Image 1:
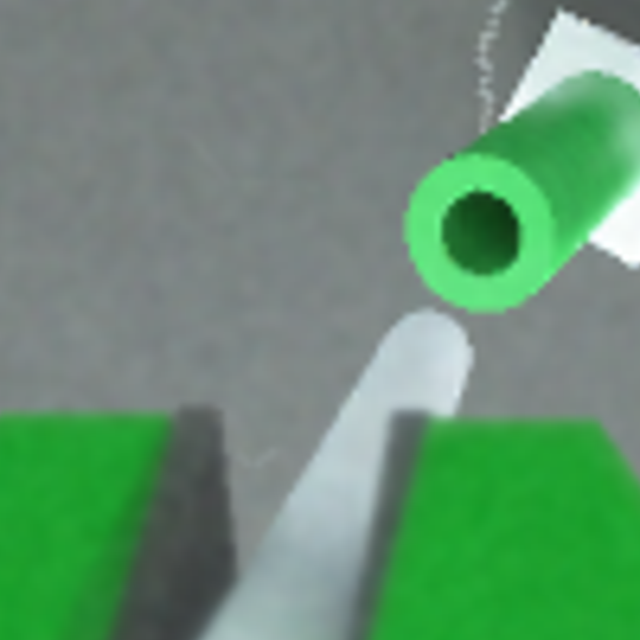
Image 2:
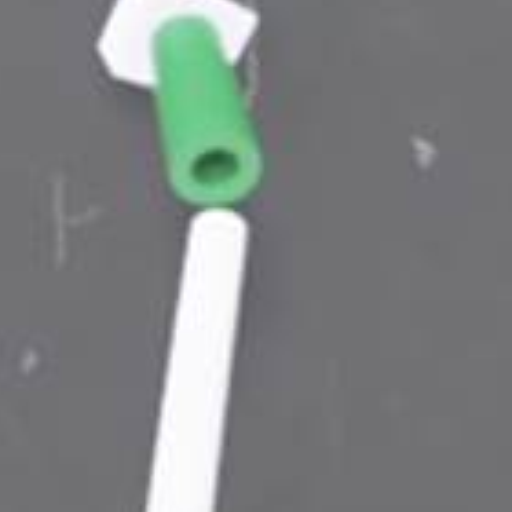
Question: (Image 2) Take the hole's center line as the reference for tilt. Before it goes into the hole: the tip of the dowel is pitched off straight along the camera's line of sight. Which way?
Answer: Toward the lens
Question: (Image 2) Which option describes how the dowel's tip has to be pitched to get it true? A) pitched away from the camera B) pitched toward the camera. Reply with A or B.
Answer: A
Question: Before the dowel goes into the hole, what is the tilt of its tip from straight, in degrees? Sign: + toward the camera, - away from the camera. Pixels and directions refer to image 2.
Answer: +8°
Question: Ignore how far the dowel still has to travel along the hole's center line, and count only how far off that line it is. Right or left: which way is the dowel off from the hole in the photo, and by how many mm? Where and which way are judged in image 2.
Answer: Left, 0.8 mm
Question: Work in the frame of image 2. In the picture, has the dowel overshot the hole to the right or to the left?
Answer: It has overshot to the left.
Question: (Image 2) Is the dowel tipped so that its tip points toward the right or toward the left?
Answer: Its tip points toward the right.
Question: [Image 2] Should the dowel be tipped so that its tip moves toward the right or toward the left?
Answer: Its tip should move toward the left.
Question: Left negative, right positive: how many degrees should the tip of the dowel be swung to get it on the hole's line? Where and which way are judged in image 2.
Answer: -17°
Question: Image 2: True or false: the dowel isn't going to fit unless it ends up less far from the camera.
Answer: False
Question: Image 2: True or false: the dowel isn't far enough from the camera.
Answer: True
